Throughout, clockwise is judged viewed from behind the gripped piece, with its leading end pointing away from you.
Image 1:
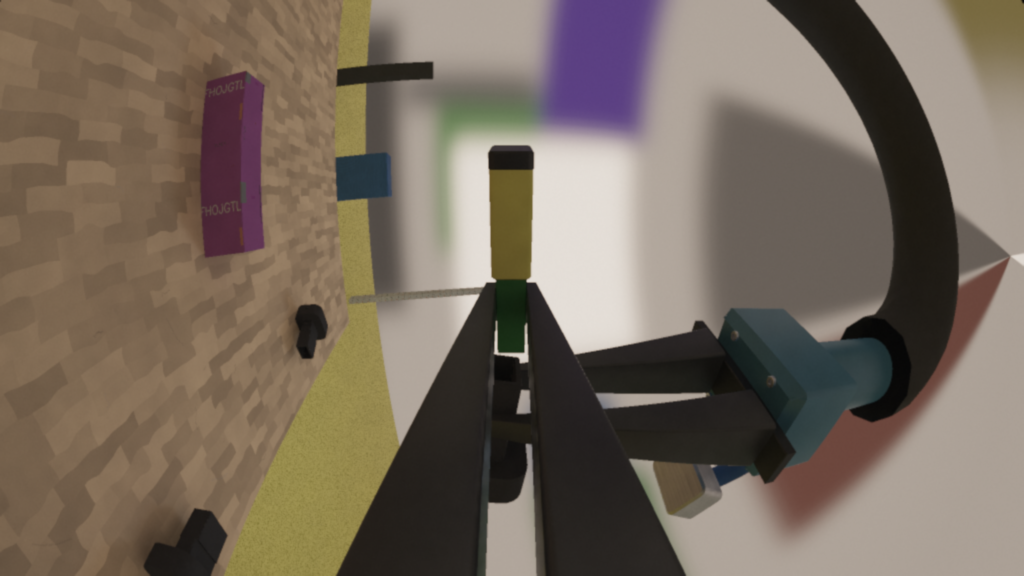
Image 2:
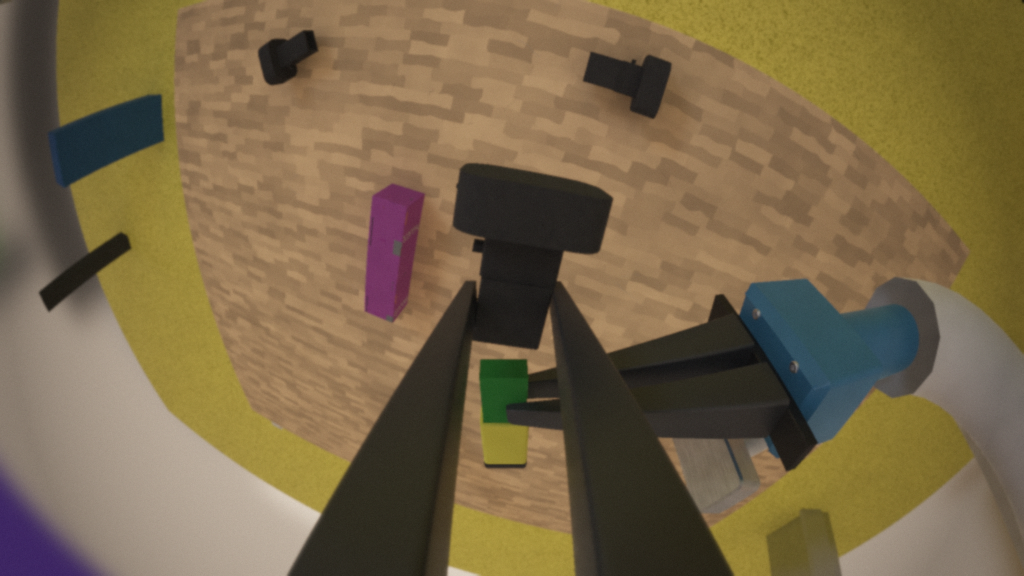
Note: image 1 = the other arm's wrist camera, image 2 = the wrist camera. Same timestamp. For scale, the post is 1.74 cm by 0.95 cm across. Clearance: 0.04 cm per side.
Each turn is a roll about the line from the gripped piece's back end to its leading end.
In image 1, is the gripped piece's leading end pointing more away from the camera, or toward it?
toward
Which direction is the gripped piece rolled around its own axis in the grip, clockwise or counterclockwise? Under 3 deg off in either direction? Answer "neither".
neither
